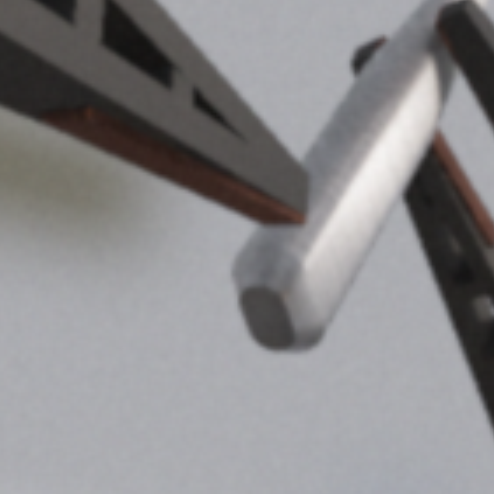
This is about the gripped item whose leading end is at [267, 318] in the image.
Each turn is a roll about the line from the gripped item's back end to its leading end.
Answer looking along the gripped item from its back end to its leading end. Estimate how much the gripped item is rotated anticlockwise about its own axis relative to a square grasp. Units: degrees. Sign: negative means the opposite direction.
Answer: 12

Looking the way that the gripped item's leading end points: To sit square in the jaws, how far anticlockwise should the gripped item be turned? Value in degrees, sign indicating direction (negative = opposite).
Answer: -12

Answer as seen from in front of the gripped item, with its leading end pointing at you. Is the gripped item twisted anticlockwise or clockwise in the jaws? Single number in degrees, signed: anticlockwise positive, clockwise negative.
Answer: -12
